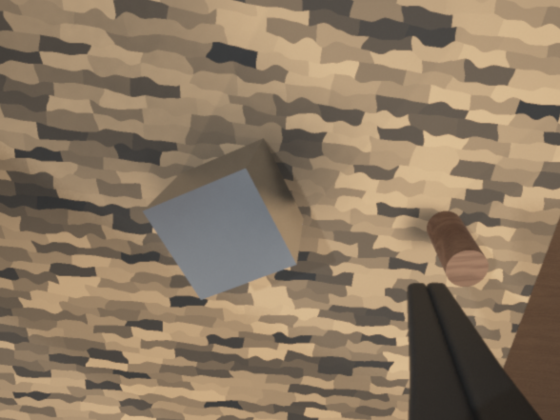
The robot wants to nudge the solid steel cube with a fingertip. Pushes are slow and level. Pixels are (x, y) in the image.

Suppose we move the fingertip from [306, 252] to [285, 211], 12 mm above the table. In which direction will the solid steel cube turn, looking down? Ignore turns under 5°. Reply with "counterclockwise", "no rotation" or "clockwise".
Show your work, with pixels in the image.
In the image, it goes mostly up.
The center of mass is at [233, 215]. Projected to the push's height, it's at [239, 203].
The push's line passes right of the center of mass.
Pushing up, right of the center of mass, turns it counterclockwise.
Answer: counterclockwise
